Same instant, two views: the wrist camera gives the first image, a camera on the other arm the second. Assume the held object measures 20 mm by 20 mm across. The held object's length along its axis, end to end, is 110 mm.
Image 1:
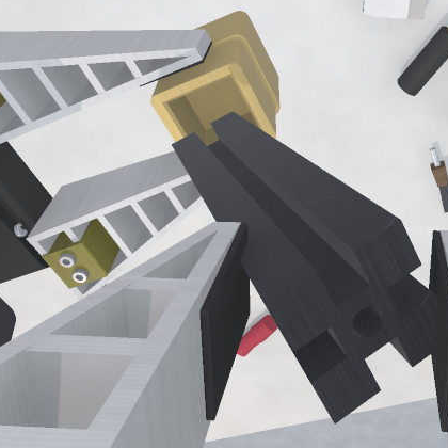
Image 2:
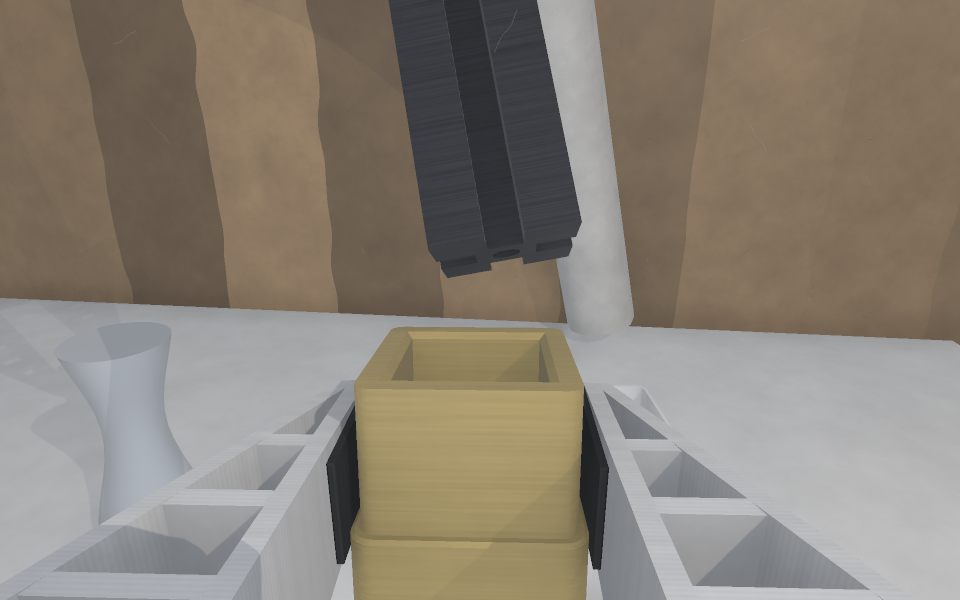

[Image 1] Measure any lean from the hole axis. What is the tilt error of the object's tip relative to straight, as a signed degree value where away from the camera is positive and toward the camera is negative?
+21°

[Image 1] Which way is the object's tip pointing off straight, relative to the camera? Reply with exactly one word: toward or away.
away

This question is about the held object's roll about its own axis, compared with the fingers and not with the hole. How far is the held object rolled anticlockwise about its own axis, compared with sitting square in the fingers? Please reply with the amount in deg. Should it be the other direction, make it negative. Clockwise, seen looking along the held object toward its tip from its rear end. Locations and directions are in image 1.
28

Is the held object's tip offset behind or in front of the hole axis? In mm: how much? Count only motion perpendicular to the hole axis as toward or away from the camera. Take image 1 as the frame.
behind, 4.2 mm

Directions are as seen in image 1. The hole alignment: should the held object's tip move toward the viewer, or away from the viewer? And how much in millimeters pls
toward, 4.2 mm
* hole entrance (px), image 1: (215,119)
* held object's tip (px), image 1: (218,156)
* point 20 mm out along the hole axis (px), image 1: (209,151)
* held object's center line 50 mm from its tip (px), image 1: (258,200)
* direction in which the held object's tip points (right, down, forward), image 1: [-0.38, -0.15, 0.91]
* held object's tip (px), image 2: (506,253)
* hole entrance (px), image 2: (472,353)
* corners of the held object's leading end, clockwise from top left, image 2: (428,250), (581,222), (568,256), (447,278)
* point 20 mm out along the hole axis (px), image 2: (472,220)
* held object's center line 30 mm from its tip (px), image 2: (472,65)
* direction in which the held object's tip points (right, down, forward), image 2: [0.17, 0.97, -0.15]
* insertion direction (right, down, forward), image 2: [0.00, 0.98, 0.22]
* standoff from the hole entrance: 15.3 mm
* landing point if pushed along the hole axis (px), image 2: (505,354)
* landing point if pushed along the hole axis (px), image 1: (221,132)
